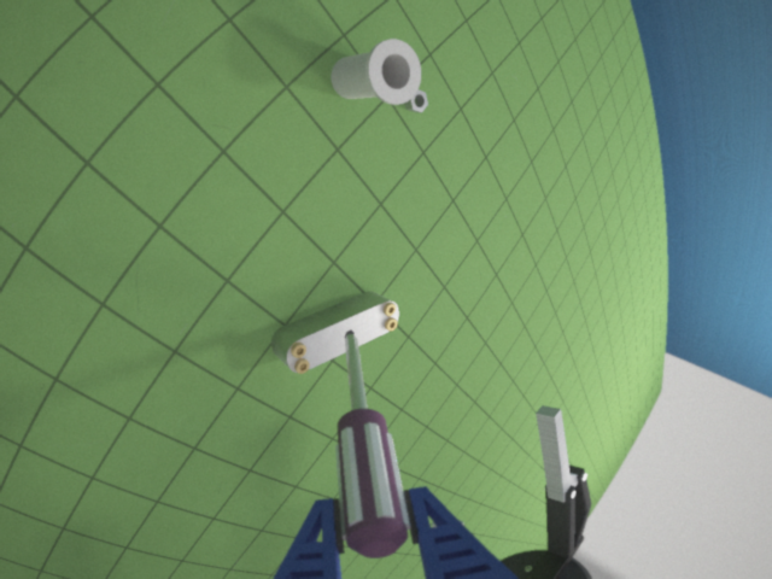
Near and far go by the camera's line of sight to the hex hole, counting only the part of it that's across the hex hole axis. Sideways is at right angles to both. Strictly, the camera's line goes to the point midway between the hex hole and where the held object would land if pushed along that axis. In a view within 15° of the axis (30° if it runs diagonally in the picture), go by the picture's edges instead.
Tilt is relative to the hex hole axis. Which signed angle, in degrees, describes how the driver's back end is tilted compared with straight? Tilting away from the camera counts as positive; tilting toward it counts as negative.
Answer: -19°

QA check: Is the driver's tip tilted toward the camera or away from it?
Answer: The tip is tilted 19° away from the camera.

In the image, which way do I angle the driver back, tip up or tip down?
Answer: Tip down

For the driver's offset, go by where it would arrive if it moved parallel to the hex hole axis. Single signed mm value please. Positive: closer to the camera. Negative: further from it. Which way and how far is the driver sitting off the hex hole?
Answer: 8.9

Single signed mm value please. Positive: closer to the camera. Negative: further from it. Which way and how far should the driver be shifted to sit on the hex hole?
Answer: -8.9
